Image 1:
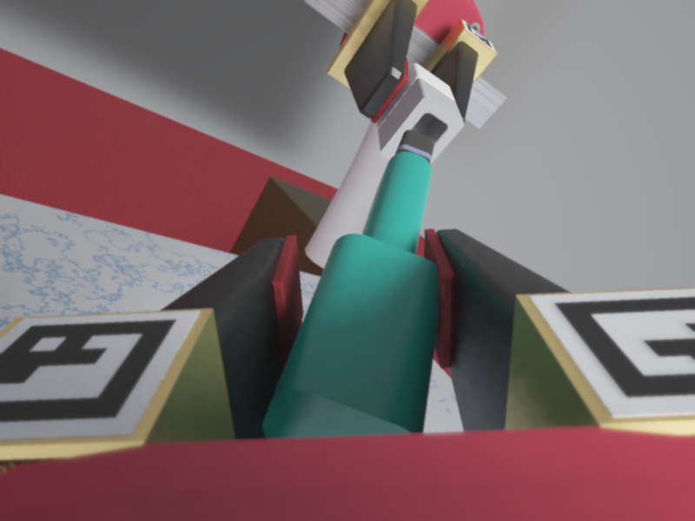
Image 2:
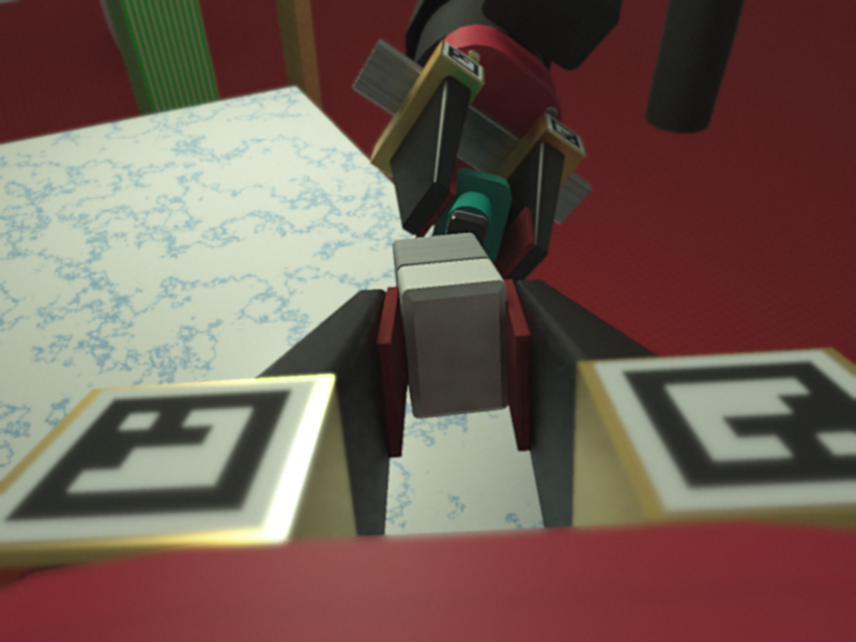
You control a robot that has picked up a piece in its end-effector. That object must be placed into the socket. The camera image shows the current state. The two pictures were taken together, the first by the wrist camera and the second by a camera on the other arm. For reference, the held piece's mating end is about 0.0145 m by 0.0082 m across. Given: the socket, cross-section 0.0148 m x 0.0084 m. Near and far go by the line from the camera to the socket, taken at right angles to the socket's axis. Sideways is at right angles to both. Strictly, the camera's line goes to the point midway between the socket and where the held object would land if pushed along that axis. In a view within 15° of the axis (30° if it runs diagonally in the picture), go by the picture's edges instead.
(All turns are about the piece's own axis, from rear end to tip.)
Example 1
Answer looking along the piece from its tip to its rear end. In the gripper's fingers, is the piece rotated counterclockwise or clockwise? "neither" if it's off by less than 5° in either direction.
counterclockwise
